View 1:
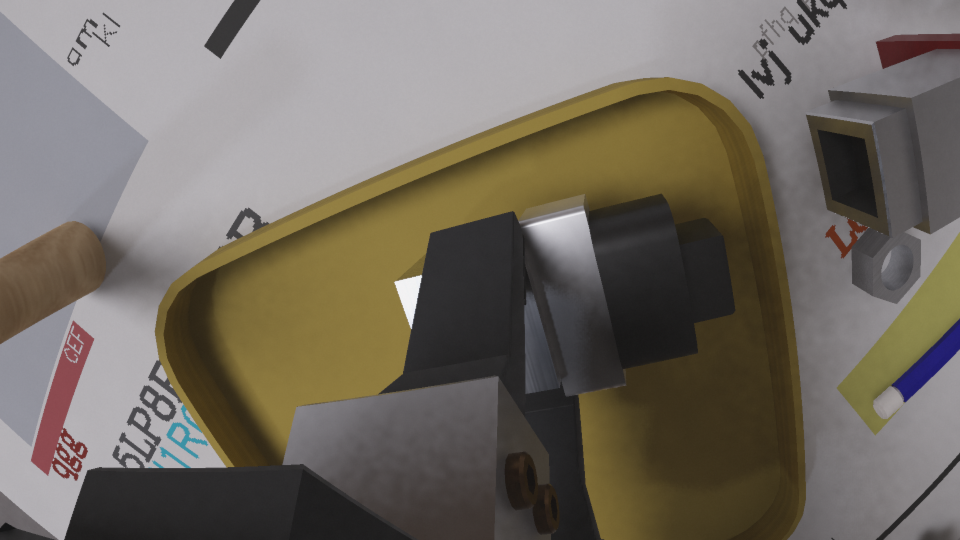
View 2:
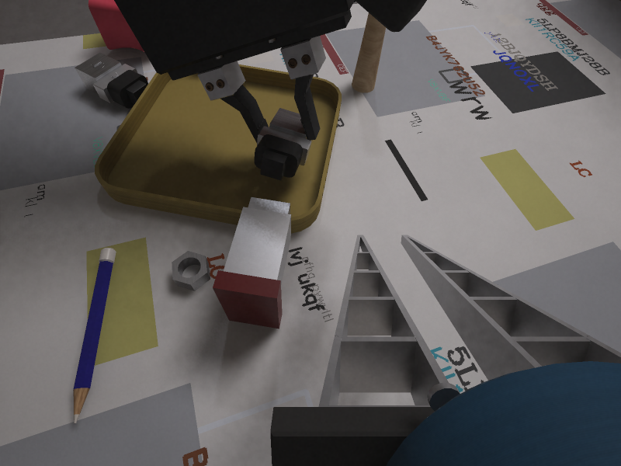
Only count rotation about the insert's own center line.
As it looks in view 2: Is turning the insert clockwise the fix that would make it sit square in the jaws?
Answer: no
